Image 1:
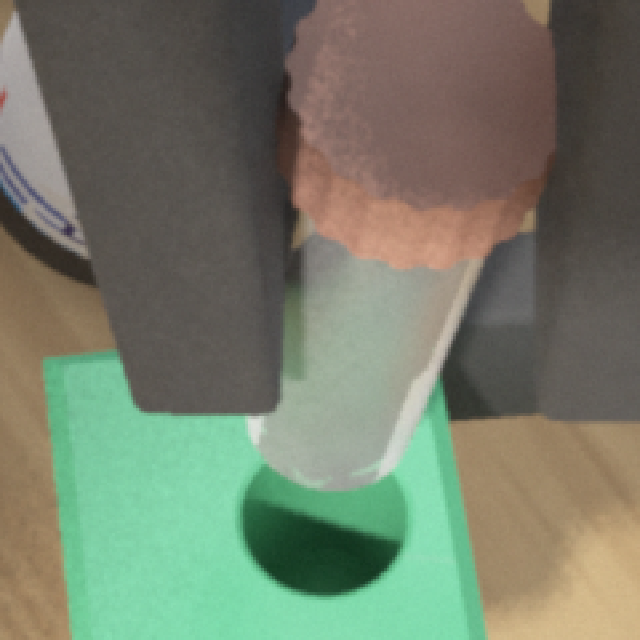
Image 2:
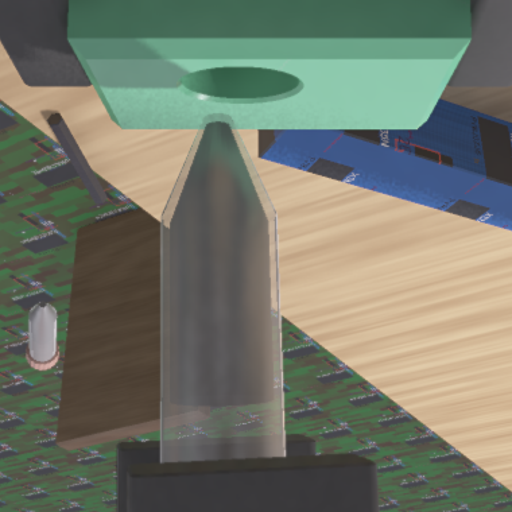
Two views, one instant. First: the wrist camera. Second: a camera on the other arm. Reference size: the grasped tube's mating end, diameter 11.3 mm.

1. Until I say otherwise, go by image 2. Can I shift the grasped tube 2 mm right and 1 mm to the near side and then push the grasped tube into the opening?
No. Swing the grasped tube's tail end 5° to the far side, pivoting on its tip. Then make that move, and slide it straight in.
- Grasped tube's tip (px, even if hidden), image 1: (313, 469)
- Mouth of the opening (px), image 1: (324, 514)
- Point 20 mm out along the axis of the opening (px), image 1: (331, 395)
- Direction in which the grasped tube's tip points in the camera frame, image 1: [-0.16, 0.37, 0.92]
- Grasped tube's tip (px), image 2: (217, 118)
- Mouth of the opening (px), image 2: (240, 86)
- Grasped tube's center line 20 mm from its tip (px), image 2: (220, 317)
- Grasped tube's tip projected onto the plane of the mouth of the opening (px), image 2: (218, 87)
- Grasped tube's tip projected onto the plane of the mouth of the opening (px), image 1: (312, 486)
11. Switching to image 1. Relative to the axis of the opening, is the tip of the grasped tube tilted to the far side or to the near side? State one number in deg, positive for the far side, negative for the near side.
1
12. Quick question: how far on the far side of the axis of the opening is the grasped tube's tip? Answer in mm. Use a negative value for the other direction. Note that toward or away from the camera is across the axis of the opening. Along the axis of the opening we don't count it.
2
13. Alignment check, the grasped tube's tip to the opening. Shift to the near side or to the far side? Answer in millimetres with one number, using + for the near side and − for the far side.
2
